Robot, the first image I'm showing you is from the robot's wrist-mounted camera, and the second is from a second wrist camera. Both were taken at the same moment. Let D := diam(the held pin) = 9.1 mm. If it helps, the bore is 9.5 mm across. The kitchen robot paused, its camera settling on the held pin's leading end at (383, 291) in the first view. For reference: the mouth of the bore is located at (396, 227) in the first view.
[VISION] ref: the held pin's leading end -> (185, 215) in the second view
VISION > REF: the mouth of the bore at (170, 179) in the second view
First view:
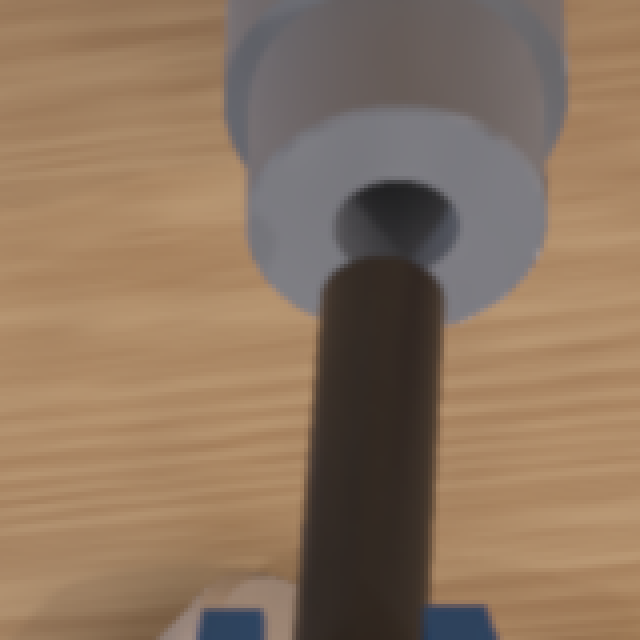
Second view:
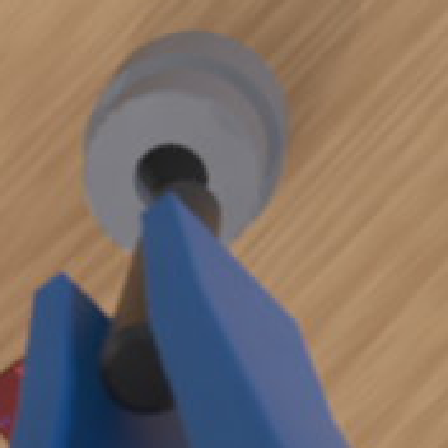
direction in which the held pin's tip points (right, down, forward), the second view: [0.13, -0.34, 0.93]
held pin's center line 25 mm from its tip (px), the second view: (171, 270)
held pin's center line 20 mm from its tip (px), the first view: (369, 497)
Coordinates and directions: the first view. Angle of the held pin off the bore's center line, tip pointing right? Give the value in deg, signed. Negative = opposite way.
3
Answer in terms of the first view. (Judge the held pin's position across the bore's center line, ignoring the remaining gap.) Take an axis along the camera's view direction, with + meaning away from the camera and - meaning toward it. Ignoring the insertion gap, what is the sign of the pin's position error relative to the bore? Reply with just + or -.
-
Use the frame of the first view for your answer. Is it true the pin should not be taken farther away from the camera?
No
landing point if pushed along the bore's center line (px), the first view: (382, 196)
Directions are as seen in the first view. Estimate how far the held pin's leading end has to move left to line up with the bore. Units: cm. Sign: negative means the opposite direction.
-0.10
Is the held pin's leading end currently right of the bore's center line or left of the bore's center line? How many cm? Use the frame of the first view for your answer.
0.10 cm left
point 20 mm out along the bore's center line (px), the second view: (152, 223)
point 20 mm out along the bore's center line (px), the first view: (398, 423)
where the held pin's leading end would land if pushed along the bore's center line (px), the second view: (193, 193)
